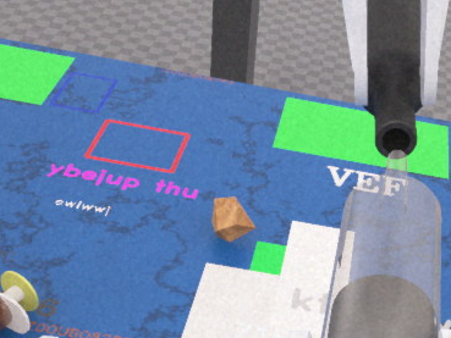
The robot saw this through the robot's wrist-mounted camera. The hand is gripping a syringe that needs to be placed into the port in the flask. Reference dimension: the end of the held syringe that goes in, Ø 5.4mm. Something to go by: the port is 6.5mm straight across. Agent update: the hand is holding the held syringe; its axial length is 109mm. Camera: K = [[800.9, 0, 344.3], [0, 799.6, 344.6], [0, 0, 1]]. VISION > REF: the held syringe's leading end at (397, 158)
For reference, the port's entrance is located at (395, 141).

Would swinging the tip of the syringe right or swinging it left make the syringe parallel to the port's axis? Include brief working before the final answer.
Tip at (397, 158)
50 mm back along its center line: (384, 299)
If it were straight, that would be at (404, 300)
The difference has a component of 20.4 px left
At about 5.75 px/mm, that's 20.4 / 5.75 = 3.5 mm
Its rear end leans asin(3.5 / 50) = 4° that way, so its tip points right
Answer: left
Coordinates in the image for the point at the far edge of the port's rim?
(396, 153)
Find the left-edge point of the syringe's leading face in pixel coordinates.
(387, 159)
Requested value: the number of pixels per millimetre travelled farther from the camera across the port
4.0
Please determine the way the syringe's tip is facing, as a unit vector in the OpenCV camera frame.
[0.10, -0.67, 0.74]
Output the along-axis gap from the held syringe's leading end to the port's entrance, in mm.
8.8
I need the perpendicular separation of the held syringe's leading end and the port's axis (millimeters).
0.3
